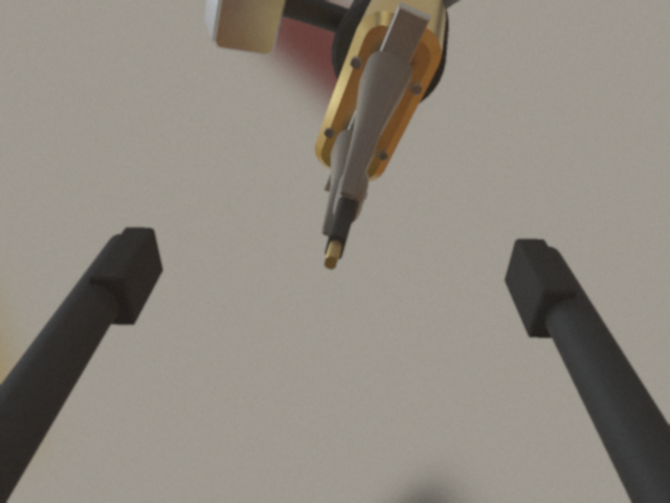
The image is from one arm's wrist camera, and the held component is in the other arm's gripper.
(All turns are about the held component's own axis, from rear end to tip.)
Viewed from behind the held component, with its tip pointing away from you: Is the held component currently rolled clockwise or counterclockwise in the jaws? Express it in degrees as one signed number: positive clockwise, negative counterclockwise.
8.1
